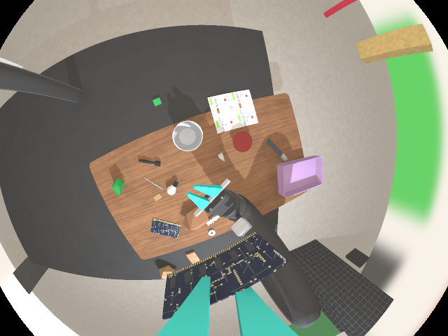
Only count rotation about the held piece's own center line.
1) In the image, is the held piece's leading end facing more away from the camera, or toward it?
Away

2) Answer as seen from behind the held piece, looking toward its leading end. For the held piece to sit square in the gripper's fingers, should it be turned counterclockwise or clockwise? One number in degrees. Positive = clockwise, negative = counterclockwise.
+24
